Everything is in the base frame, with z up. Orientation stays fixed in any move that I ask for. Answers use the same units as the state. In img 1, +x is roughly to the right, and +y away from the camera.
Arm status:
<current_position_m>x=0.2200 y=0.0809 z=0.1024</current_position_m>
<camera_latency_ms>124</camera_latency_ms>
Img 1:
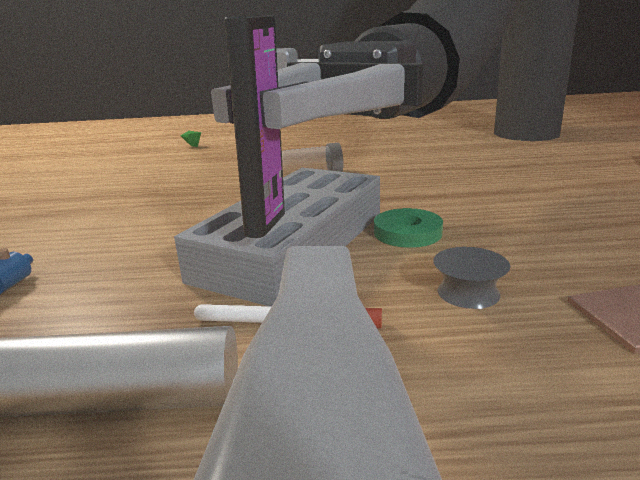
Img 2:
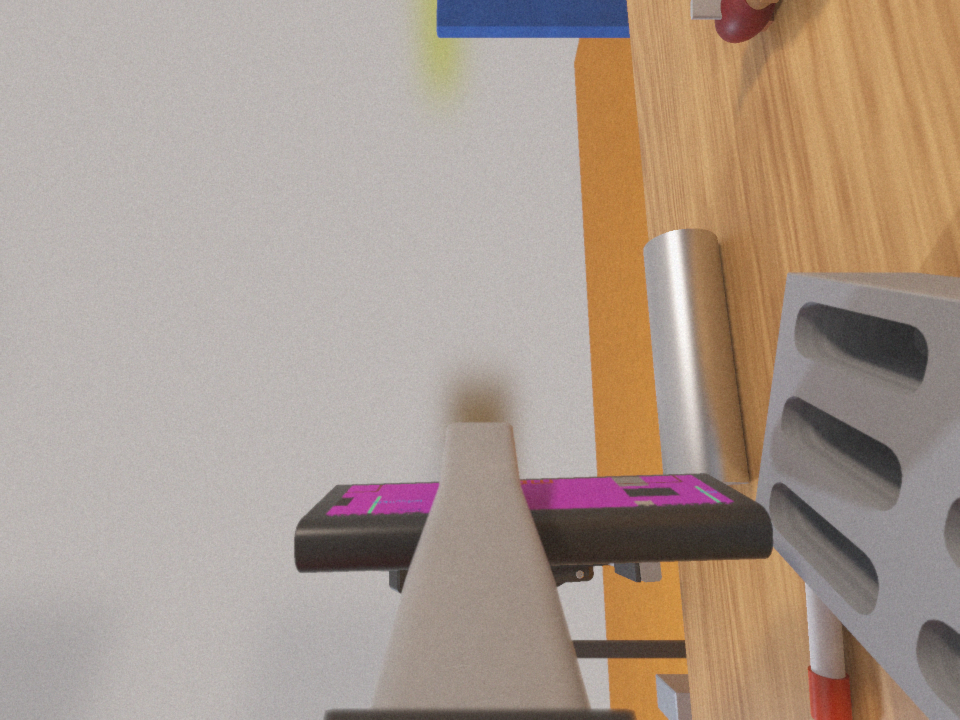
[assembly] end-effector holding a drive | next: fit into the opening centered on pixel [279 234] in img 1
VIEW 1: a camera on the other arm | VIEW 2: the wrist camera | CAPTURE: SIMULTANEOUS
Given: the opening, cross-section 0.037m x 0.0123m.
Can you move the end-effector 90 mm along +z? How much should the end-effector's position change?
x=0.0000 y=0.0000 z=0.0900
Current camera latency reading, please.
124 ms
